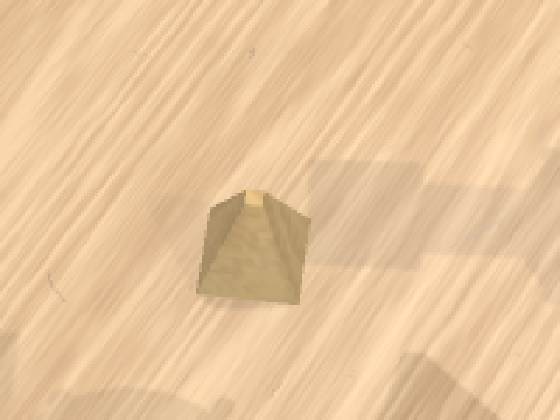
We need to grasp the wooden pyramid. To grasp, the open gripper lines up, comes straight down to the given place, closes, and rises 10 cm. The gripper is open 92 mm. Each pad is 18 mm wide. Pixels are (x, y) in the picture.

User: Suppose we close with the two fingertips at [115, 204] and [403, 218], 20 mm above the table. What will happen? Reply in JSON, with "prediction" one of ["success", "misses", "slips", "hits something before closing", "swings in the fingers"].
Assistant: {"prediction": "success"}
